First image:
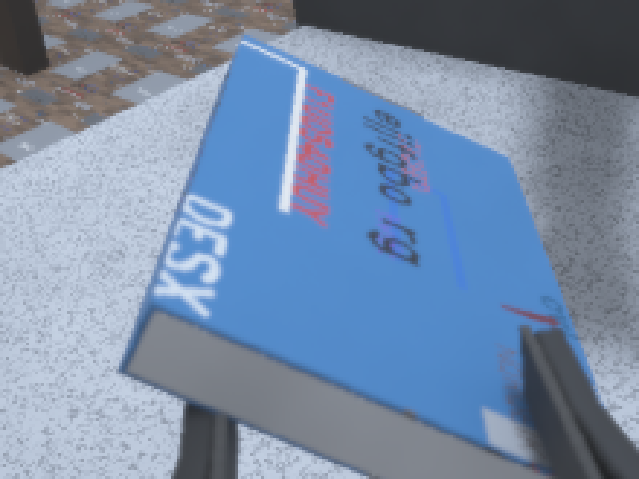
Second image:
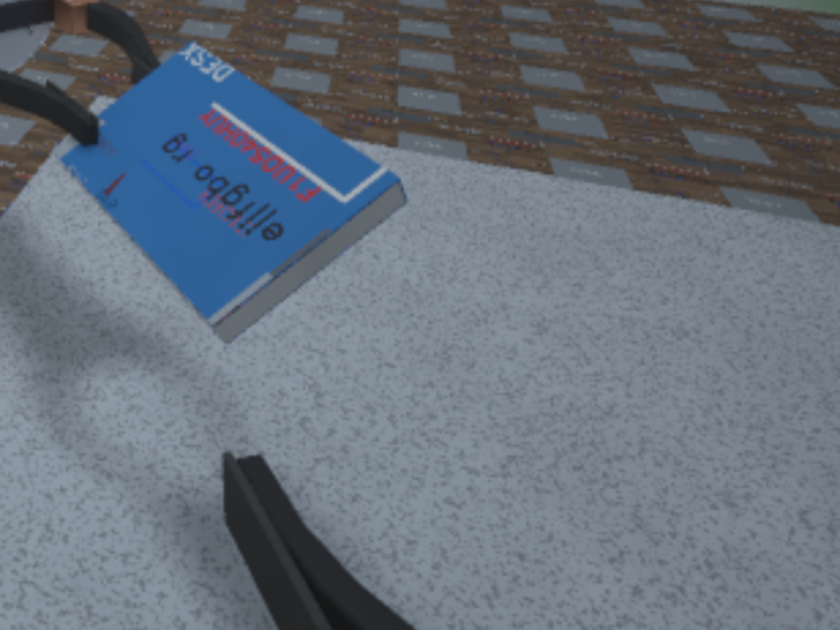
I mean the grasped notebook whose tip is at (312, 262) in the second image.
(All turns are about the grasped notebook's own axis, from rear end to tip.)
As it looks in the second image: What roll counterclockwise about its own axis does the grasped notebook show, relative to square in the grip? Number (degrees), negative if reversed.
+31

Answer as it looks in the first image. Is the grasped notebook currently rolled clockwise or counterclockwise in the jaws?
Clockwise

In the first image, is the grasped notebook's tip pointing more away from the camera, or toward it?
Away

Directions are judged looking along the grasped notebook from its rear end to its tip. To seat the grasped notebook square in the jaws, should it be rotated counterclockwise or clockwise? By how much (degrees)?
Counterclockwise, 31°
